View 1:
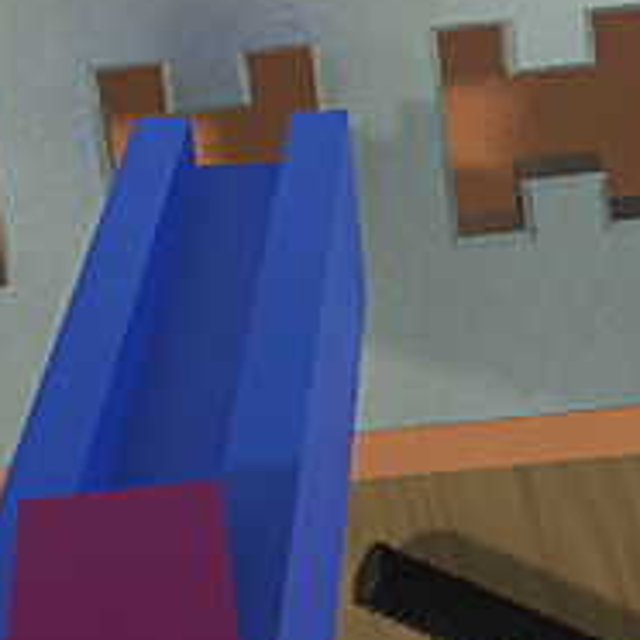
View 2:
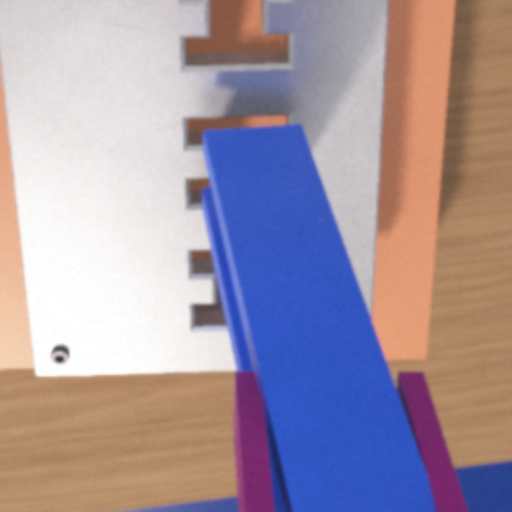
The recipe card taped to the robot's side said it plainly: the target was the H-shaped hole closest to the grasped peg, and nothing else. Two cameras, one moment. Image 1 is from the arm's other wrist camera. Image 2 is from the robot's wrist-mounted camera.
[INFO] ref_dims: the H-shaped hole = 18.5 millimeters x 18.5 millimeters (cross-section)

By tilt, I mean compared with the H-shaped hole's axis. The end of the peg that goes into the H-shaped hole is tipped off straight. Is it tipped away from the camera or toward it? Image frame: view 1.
toward
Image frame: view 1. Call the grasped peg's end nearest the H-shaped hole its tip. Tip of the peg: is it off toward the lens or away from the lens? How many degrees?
Toward the lens, 7.6°
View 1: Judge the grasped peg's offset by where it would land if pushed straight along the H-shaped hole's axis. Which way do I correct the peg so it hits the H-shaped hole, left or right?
left
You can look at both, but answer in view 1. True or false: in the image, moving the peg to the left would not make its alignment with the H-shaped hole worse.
True
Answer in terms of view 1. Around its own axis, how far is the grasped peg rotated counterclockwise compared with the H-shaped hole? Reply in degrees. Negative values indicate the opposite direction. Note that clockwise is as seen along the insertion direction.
-1.7
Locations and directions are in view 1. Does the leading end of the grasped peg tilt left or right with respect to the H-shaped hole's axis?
right
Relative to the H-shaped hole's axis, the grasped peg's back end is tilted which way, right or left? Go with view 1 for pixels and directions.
left
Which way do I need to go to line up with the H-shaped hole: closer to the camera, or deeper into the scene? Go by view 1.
Closer to the camera.
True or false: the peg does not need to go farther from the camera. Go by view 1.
True
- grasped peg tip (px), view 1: (251, 209)
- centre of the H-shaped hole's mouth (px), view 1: (216, 165)
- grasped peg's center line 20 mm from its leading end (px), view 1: (223, 341)
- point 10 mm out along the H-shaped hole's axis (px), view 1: (215, 208)
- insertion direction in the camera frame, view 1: [0.08, -0.21, 0.97]
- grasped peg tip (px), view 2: (250, 166)
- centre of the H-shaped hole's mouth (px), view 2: (238, 163)
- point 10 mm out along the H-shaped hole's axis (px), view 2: (240, 191)
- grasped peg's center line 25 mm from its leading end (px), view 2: (276, 260)
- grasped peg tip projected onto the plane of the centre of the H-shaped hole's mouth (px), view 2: (248, 150)
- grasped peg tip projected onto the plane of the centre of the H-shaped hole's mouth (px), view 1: (251, 183)
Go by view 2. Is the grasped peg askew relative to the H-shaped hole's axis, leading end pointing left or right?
left
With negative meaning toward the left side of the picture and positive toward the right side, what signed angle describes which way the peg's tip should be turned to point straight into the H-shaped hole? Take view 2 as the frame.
+6.0°
